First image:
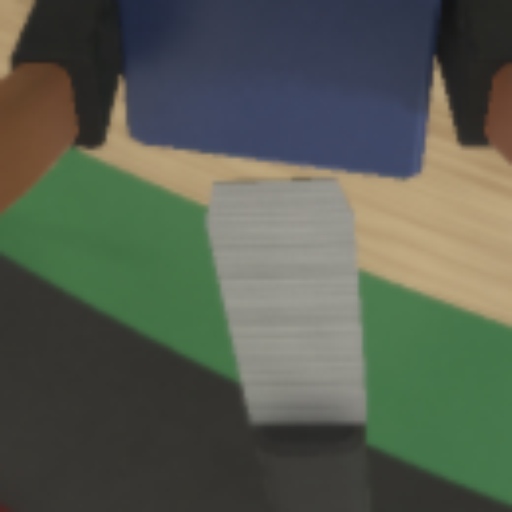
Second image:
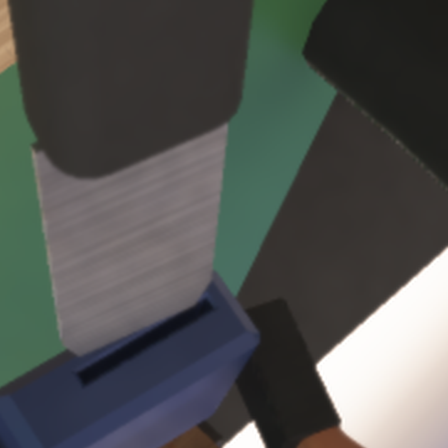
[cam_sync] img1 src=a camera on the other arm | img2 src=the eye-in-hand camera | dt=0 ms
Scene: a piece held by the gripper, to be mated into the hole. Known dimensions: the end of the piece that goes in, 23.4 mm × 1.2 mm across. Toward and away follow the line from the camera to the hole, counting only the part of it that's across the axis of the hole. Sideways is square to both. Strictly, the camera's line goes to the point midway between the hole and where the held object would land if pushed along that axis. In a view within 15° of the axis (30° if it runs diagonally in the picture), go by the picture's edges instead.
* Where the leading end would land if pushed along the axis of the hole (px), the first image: x=275, y=132
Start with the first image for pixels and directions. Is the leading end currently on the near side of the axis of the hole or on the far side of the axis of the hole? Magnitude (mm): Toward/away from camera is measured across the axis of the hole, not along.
0.5 mm to the near side
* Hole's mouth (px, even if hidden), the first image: x=253, y=130
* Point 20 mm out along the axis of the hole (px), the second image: x=165, y=293
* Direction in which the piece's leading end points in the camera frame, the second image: [0.00, 0.34, 0.94]
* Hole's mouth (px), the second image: x=146, y=339
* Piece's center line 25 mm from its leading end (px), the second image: x=135, y=262
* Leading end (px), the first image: x=274, y=180
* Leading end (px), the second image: x=136, y=329
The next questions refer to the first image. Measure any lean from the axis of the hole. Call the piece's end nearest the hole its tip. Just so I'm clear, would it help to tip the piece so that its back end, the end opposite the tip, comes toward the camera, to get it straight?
Yes
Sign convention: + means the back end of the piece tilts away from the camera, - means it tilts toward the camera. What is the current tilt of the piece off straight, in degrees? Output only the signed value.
+4
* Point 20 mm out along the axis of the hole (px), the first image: x=253, y=232
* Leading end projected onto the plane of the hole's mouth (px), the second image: x=128, y=348
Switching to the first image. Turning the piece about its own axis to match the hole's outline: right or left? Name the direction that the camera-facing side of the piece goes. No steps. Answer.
Left
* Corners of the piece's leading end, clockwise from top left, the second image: x=78, y=352, x=191, y=302, x=193, y=305, x=80, y=356
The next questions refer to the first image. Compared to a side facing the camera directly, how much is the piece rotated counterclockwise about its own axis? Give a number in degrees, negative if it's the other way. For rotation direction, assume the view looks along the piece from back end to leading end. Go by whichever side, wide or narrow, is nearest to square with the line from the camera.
9
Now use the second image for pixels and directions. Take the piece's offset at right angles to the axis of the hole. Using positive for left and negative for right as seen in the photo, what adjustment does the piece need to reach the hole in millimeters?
-2.0 mm
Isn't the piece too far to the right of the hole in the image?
No
